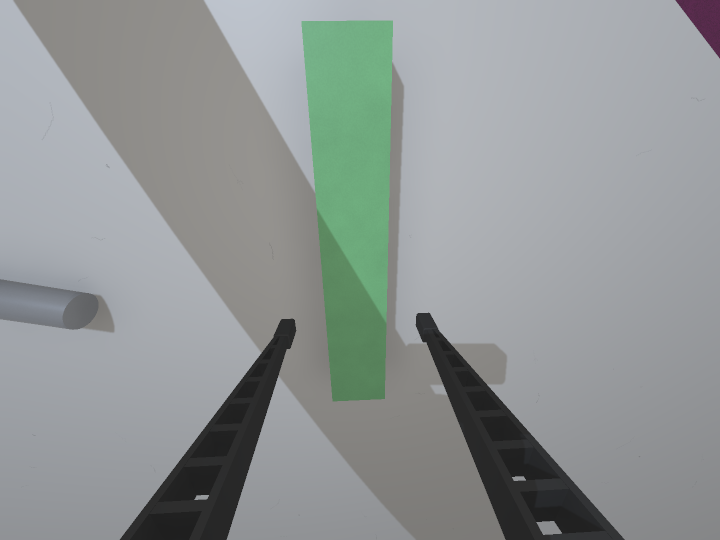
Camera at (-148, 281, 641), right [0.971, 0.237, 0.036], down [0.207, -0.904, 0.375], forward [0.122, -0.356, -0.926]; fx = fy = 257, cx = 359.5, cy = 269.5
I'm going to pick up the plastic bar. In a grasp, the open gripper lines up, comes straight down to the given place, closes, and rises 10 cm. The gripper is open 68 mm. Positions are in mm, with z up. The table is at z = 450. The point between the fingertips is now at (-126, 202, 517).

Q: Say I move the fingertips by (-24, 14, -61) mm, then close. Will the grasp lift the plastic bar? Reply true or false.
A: false

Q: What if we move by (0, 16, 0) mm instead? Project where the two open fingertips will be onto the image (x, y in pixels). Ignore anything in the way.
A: (300, 301) and (424, 295)

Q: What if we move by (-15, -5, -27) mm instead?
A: (279, 303) and (382, 299)
